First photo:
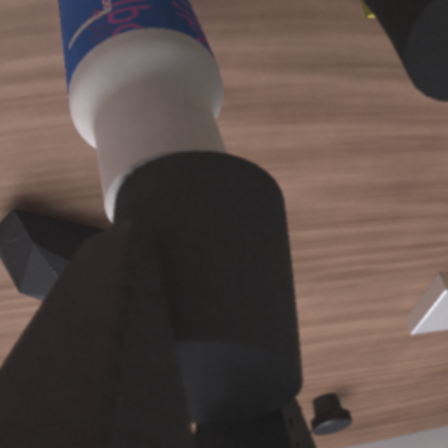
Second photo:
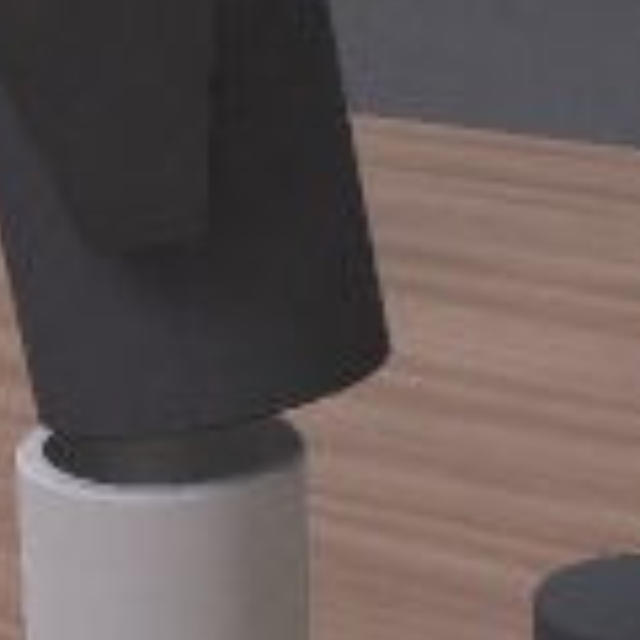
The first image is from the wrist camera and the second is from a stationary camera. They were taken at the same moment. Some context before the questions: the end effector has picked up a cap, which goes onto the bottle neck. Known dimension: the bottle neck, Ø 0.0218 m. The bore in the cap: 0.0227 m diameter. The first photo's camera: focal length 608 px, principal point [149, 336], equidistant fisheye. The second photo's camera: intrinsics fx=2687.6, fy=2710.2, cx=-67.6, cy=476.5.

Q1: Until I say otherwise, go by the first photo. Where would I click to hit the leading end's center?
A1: [199, 209]

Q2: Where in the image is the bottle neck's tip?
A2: [172, 200]

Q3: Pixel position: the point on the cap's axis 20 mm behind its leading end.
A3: [200, 321]

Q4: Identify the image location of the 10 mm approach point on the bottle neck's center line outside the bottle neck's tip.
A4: [183, 249]

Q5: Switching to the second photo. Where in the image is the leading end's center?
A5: [213, 386]

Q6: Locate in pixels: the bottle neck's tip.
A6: [160, 443]

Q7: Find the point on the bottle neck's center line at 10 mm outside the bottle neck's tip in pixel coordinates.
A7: [155, 315]

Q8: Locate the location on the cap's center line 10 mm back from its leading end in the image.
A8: [187, 255]

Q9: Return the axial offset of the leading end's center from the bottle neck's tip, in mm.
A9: 4.5

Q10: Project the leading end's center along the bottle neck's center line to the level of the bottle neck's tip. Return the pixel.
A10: [215, 442]

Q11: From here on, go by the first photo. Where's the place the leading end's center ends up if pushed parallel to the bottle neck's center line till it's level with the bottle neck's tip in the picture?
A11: [193, 188]

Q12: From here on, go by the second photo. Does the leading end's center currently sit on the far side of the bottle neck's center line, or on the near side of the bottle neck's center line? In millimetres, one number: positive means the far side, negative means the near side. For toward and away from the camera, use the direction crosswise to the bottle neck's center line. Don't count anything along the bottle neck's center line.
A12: -0.2

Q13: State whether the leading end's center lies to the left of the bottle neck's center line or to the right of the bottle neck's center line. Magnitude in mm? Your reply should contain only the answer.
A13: 4.1 mm right

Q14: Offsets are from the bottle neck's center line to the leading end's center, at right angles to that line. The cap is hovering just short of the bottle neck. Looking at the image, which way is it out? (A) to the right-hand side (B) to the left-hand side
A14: A

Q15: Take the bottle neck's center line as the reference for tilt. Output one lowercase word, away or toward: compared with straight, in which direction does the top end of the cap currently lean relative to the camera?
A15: away

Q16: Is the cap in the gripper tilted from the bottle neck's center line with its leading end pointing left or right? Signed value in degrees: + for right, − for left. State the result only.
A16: 9.1
